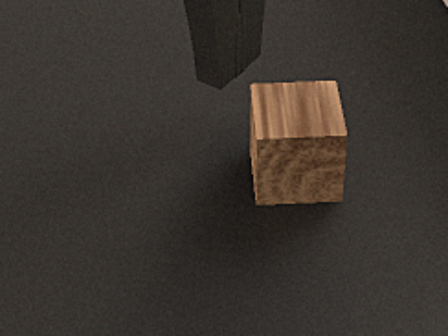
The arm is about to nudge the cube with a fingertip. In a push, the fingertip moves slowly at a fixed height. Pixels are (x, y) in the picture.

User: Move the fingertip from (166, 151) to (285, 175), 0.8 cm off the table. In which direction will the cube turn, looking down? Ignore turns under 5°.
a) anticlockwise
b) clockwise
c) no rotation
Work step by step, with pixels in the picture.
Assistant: In the picture, it goes mostly right.
The center of mass is at (296, 142). Projected to the push's height, it's at (295, 150).
The push's line passes below the center of mass.
Pushing right, below the center of mass, turns it counterclockwise.
Answer: a
